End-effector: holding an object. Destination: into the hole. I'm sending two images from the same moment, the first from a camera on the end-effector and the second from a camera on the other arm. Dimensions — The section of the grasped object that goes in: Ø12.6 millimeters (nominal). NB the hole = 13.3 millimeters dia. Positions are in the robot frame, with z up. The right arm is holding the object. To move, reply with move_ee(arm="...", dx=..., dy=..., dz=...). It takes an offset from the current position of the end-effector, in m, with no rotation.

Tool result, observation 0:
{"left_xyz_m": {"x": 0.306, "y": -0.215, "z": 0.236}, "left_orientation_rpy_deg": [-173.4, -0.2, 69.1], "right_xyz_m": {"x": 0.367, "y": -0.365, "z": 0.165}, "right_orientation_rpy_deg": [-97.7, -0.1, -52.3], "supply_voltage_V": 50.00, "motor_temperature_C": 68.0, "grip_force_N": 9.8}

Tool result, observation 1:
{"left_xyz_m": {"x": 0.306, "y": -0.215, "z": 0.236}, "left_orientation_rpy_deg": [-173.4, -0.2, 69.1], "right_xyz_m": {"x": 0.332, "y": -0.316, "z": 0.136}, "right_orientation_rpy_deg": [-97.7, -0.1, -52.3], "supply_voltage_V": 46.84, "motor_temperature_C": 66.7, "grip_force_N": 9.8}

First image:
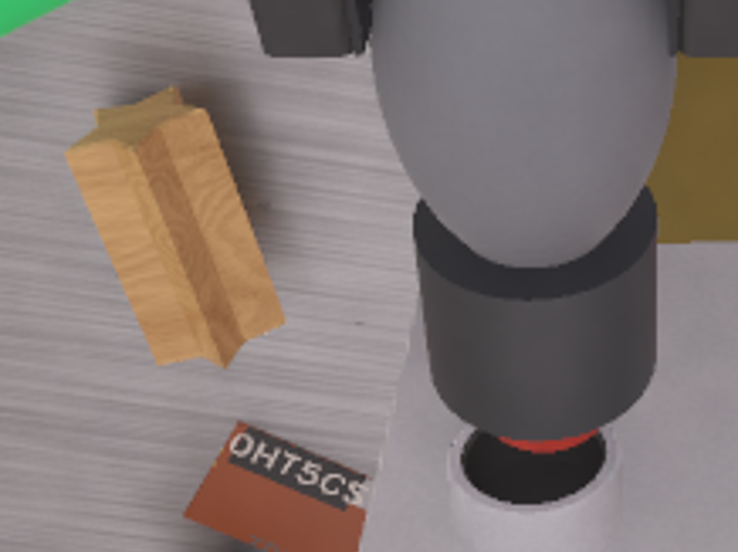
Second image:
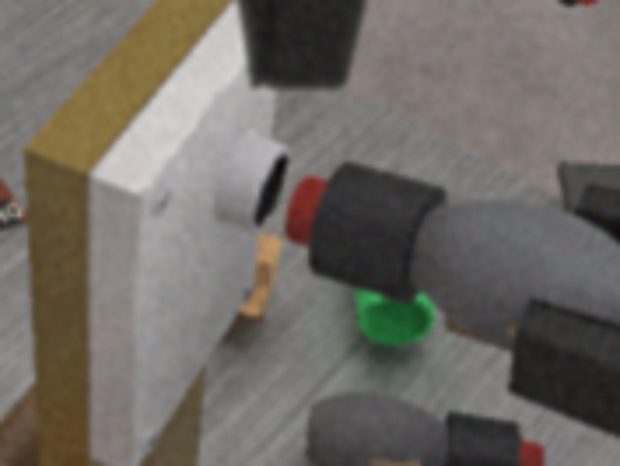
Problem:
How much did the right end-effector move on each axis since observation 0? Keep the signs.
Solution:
{"x": -0.035, "y": 0.049, "z": -0.029}
